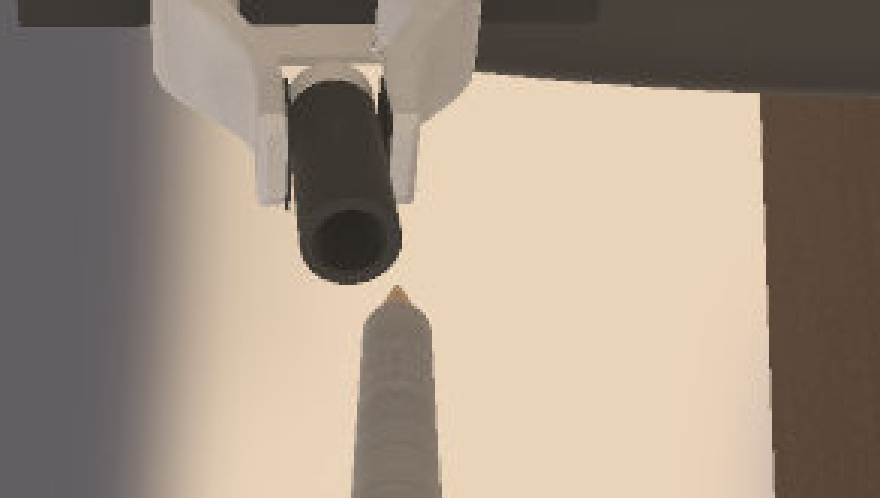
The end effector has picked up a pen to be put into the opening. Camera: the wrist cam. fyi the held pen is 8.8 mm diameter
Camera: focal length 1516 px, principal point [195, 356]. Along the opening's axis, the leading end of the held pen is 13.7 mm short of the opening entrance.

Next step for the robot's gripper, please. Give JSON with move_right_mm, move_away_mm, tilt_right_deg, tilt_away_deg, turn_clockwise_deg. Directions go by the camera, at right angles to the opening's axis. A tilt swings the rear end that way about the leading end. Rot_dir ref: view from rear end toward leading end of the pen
{"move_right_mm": -5.4, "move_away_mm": 0.1, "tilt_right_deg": 4, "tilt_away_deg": 17, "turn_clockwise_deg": 0}
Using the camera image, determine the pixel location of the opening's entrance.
[351, 243]
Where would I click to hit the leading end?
[397, 287]
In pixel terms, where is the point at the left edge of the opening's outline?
[315, 249]
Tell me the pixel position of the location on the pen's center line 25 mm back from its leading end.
[397, 348]
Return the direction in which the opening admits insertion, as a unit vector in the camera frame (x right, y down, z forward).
[0.00, -0.59, 0.81]
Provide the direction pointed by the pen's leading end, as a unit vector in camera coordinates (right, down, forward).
[0.13, -0.35, 0.93]
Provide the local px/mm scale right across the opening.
6.8
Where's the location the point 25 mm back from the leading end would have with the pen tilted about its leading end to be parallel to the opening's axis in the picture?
[418, 395]
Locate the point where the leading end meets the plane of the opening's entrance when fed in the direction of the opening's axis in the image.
[387, 236]
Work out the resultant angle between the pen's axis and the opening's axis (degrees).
17
